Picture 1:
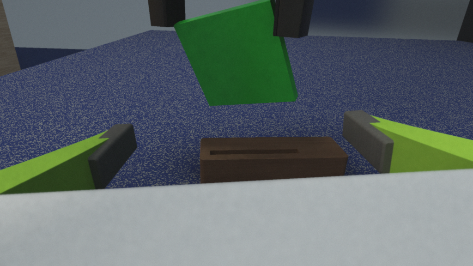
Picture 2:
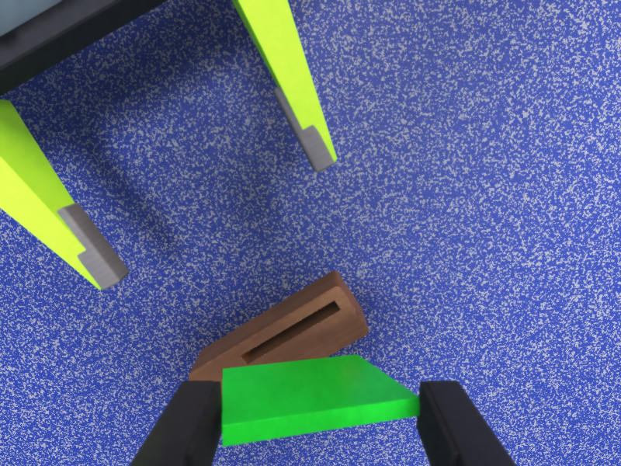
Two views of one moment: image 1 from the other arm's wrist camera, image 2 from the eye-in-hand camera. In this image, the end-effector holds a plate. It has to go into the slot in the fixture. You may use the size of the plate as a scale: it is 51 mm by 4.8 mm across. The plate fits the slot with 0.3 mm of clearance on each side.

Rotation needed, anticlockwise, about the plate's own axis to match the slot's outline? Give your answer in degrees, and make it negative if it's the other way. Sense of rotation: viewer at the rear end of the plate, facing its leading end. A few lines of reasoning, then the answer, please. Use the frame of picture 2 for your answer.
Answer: Across its leading end, its midline runs from (222, 375) to (357, 360)
Matched to the slot, that would run from (235, 413) to (345, 325)
So it's rolled about 33° clockwise
Final answer: 33
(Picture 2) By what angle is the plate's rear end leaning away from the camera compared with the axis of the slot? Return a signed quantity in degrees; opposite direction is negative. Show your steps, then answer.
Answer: Leading end at (293, 367)
30 mm back along its center line: (312, 396)
If it were straight, that would be at (287, 429)
The difference has a component of 29.4 px nearer to the camera
At about 2.89 px/mm, that's 29.4 / 2.89 = 10.2 mm
Its rear end leans asin(10.2 / 30) = 20° that way, so its leading end points further from the camera
Final answer: -20
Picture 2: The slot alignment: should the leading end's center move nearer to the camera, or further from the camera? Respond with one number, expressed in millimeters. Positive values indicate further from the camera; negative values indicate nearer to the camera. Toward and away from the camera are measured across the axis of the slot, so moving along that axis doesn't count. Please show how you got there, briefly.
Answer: Picture 2: leading end at (293, 367), slot at (289, 333)
Picture 1: leading end at (250, 101), slot at (254, 151)
Let g be the gap along the axis, d the offset away from picture 2's camera, and s the offset to the right in picture 2
s ≈ 2.8 mm
In picture 2 it looks 12.1 mm out along the axis: 0.5 g + 0.87 d - 0.01 s = 12.1
In picture 1 it looks 26.2 mm out along the axis: 0.89 g + 0.41 d + 0.22 s = 26.2
Solving: g = 30.4 mm, d = -3.5 mm
Final answer: 3.5
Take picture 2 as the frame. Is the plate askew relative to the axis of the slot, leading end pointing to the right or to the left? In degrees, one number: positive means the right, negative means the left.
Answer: -12
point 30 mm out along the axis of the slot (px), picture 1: (258, 101)
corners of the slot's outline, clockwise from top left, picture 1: (210, 150), (297, 148), (299, 153), (210, 154)
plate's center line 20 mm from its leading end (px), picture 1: (238, 67)
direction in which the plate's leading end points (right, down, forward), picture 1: [0.32, 0.78, 0.54]
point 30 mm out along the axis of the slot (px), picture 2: (284, 374)
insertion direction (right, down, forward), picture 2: [0.00, -0.25, 0.97]
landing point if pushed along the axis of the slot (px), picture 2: (296, 327)
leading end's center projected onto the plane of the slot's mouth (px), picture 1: (247, 152)
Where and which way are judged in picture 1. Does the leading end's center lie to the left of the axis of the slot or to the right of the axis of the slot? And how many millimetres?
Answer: 4.2 mm left
